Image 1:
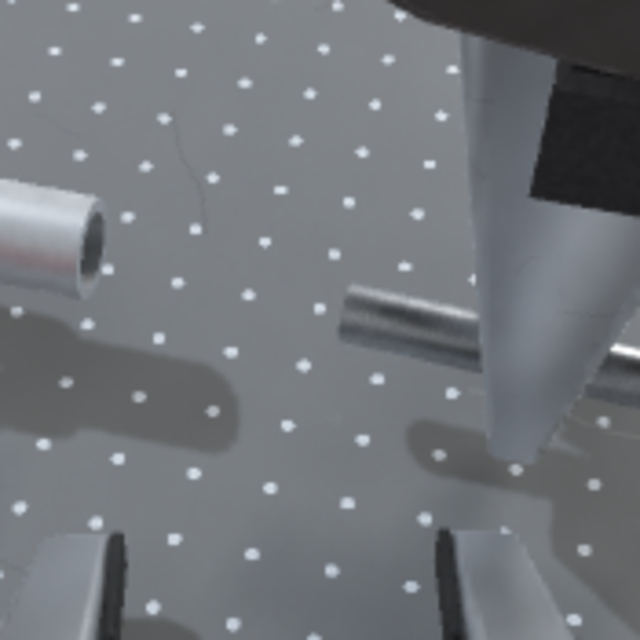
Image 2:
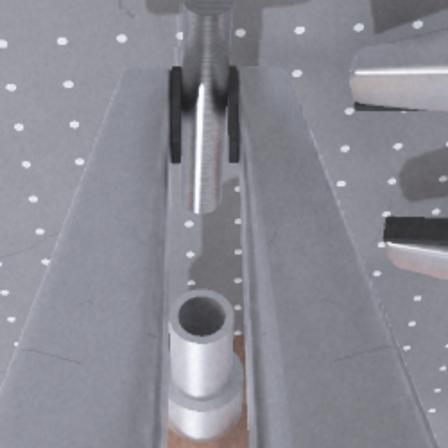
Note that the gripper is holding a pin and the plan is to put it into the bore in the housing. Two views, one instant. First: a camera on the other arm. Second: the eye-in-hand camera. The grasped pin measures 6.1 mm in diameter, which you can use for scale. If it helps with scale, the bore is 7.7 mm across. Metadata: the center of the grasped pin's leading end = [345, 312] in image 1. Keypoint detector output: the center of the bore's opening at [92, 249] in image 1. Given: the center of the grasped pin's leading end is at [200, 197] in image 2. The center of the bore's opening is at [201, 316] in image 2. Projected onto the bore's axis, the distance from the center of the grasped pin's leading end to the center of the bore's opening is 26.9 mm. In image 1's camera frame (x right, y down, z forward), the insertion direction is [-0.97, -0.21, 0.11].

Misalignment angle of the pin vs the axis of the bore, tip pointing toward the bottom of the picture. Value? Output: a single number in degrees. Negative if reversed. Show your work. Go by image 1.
Tip at [345, 312]
30 mm back along its center line: [634, 377]
If it were straight, that would be at [635, 370]
The difference has a component of 7.4 px toward the bottom of the picture
At about 10.12 px/mm, that's 7.4 / 10.12 = 0.7 mm
Its rear end leans asin(0.7 / 30) = 1° that way, so its tip points toward the top of the picture
Answer: -1

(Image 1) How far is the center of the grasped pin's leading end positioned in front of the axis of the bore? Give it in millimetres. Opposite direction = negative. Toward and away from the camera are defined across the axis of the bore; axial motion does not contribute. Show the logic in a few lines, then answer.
Image 1: tip at [345, 312], bore at [92, 249]
Image 2: tip at [200, 197], bore at [201, 316]
Let g be the gap along the axis, d the offset away from image 1's camera, and s the offset downward in image 1
s ≈ 1.4 mm
In image 1 it looks 26.4 mm out along the axis: 0.96 g + 0.27 d = 26.4
In image 2 it looks -0.1 mm across the axis (right is positive): -0.68 d + 0.74 s = -0.1
Solving: g = 27.0 mm, d = 1.7 mm
Answer: -1.7

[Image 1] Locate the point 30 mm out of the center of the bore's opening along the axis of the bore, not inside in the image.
[375, 304]

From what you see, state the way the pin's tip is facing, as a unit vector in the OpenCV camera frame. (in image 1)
[-0.96, -0.24, 0.12]

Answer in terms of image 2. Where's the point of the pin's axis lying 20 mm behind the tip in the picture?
[204, 98]

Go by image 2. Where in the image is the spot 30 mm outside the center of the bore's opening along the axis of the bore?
[201, 195]

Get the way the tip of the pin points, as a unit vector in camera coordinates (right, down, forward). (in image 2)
[-0.02, 0.72, 0.70]

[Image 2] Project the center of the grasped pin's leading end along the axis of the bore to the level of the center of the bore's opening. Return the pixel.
[201, 305]

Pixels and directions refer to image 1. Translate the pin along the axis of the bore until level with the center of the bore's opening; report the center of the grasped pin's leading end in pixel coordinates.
[94, 263]

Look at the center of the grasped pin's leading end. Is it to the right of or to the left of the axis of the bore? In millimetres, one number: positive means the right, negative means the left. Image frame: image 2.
-0.1
